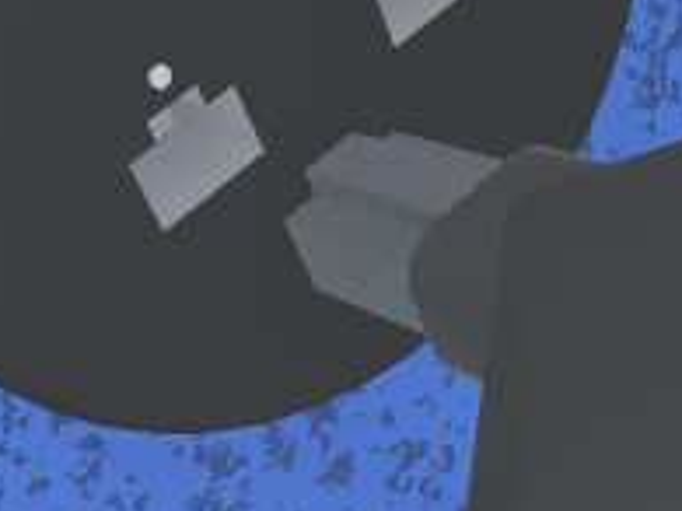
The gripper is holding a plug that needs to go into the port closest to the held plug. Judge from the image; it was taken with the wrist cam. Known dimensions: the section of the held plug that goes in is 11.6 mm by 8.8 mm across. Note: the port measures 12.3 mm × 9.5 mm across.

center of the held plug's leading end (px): [352, 208]
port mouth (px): [198, 158]
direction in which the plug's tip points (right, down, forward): [-0.56, -0.27, 0.78]
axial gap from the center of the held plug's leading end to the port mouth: 21.3 mm
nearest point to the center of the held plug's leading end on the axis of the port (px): [352, 212]
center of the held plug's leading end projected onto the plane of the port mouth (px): [198, 155]
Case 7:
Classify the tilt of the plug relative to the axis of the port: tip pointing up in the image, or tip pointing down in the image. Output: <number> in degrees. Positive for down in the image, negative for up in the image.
0
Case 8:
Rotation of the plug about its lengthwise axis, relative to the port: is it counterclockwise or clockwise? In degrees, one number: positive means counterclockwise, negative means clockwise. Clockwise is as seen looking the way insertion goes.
0
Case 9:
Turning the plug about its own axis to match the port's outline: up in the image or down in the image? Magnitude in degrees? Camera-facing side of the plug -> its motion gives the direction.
0°
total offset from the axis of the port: 0.3 mm
